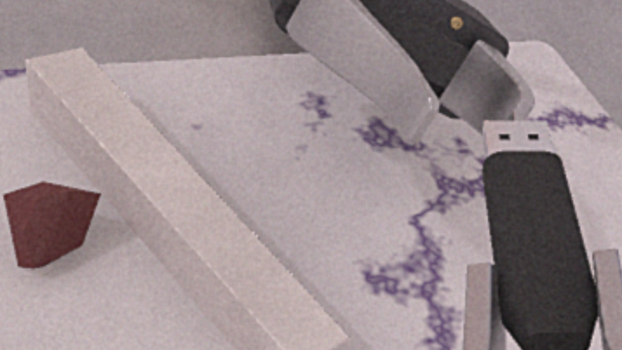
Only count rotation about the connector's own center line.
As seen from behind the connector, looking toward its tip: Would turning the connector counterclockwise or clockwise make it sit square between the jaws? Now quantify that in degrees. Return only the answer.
12° counterclockwise
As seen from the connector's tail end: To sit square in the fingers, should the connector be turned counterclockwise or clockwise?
counterclockwise
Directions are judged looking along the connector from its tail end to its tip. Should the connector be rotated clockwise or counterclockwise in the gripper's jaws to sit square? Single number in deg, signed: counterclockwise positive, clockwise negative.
12
